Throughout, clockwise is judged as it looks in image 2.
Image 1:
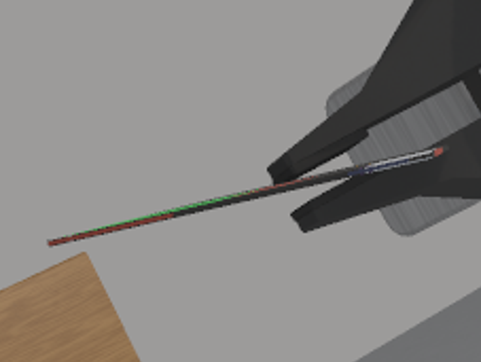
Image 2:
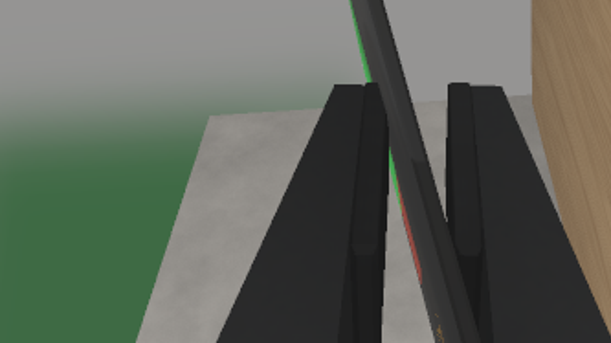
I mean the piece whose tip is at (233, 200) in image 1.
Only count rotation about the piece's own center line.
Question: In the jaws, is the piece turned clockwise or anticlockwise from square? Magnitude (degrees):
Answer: anticlockwise, 17°

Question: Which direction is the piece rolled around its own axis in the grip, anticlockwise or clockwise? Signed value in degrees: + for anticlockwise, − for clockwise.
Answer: 17
